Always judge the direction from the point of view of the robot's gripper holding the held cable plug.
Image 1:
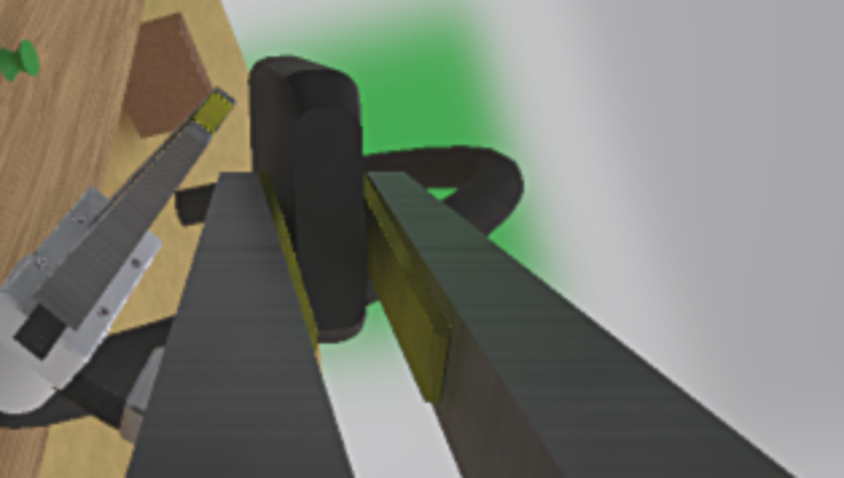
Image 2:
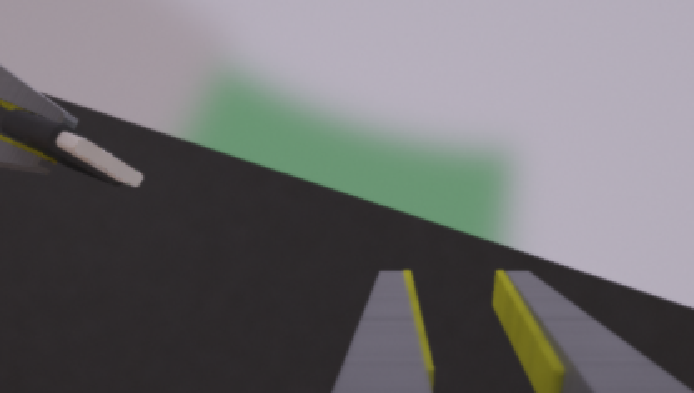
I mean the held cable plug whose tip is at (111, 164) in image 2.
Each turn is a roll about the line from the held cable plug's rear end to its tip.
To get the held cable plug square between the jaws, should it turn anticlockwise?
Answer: No
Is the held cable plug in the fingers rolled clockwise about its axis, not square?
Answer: No
